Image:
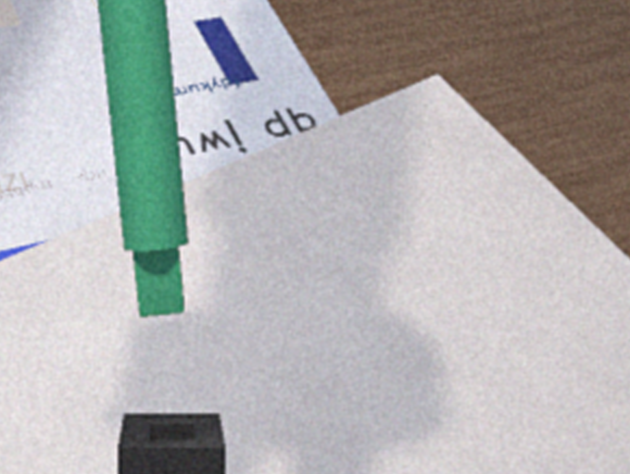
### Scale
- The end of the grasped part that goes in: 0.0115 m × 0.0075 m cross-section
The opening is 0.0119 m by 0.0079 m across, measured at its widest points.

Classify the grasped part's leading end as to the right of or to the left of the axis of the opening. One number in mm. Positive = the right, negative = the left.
-1.5

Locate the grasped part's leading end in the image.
[162, 311]

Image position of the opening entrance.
[171, 429]

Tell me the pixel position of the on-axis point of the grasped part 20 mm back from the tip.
[150, 191]

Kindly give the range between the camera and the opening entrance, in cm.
17.9 cm

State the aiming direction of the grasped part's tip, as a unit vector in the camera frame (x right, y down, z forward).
[0.10, 0.98, 0.20]

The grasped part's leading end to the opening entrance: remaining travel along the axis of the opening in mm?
21.0 mm

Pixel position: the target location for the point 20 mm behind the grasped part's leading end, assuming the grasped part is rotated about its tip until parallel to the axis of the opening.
[162, 191]

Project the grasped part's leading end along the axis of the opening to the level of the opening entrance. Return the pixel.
[163, 430]
